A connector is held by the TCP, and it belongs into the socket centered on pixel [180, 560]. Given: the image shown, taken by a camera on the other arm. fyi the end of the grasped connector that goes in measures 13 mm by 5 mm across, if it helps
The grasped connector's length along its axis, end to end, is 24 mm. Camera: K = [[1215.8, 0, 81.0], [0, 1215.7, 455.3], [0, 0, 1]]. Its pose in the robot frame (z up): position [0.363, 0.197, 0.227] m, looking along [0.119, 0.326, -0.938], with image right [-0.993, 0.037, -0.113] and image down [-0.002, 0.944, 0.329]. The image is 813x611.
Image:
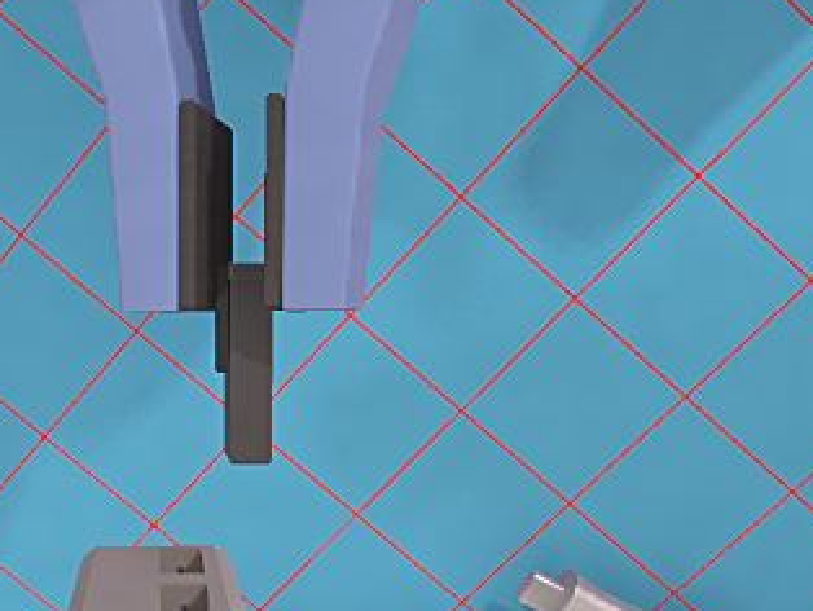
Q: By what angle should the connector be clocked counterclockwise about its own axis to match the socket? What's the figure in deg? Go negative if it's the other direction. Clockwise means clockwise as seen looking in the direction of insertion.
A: 0.3
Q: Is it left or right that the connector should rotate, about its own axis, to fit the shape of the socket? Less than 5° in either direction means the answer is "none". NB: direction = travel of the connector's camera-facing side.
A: none
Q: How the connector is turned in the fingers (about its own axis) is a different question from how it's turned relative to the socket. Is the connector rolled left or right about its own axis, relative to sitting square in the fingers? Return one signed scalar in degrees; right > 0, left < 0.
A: 14.7
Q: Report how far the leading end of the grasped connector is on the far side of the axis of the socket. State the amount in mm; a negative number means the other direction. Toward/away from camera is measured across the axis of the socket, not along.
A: 7.4
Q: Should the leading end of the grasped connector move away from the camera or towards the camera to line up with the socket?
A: Towards
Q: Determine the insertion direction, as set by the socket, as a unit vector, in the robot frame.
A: [0.00, 0.98, 0.20]
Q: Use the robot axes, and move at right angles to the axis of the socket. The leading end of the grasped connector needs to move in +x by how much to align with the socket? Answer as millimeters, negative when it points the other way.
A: 7.9
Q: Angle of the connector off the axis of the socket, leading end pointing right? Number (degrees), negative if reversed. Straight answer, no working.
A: -0.2
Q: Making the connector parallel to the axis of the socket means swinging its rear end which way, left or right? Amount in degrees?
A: Left, 0.2°
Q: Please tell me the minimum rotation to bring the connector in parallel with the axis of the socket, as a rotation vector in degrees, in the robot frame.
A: [-2, 0, 0]
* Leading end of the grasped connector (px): (246, 458)
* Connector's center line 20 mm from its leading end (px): (247, 297)
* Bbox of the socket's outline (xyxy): [158, 549, 204, 573]
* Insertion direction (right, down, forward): [0.01, 0.99, 0.13]
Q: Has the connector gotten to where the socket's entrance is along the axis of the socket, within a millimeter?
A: No
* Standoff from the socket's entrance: 11.4 mm
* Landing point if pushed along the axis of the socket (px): (246, 548)
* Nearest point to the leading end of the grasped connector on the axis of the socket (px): (180, 467)
